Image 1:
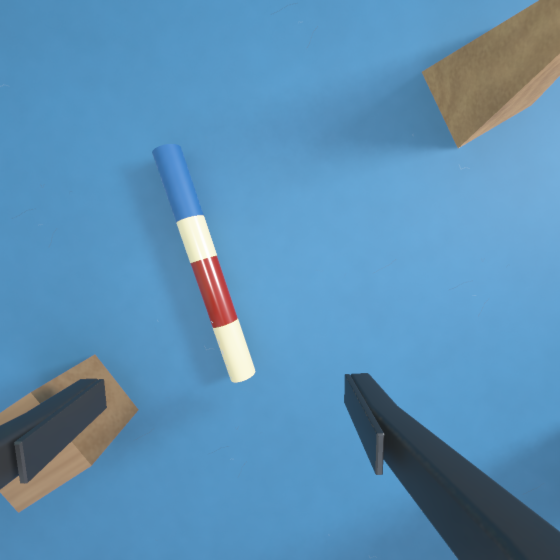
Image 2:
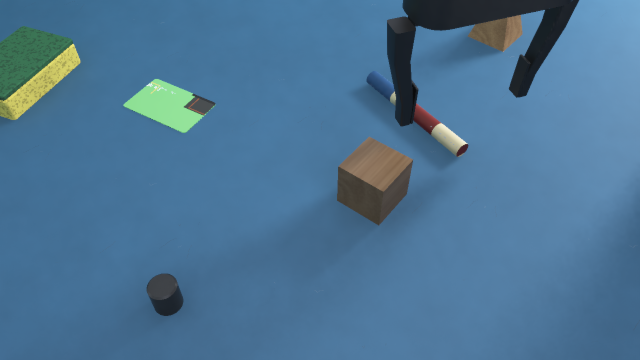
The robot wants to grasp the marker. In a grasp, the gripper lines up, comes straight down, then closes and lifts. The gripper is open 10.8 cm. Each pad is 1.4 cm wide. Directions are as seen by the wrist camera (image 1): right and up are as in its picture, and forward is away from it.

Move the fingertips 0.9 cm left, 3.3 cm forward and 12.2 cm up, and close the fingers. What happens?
It's held firmly, and lifts cleanly.
